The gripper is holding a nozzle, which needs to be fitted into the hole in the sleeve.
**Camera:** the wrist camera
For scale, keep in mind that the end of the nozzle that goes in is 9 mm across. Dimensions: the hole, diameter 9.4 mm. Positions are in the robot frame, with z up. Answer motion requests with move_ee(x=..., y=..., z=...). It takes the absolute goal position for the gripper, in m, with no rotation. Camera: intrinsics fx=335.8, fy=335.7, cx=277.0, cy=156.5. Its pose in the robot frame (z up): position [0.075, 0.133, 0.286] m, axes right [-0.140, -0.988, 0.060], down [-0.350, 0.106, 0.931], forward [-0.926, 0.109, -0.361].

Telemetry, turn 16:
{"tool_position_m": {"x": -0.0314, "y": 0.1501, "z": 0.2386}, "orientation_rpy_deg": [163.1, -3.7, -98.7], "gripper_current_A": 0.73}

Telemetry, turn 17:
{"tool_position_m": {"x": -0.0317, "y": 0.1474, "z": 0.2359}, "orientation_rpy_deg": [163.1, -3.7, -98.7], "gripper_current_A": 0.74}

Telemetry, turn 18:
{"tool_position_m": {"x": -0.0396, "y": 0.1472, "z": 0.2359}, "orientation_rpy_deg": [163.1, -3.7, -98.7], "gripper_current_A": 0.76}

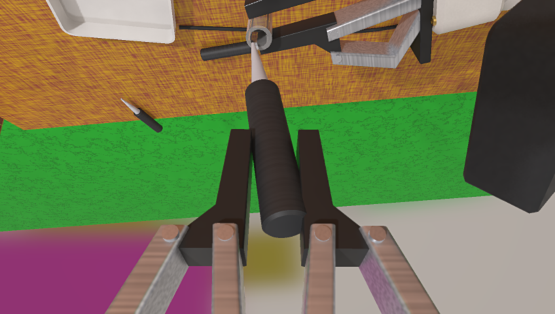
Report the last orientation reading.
[163.1, -3.7, -98.7]

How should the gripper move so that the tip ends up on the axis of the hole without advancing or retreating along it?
move_ee(x=-0.0383, y=0.1439, z=0.2353)
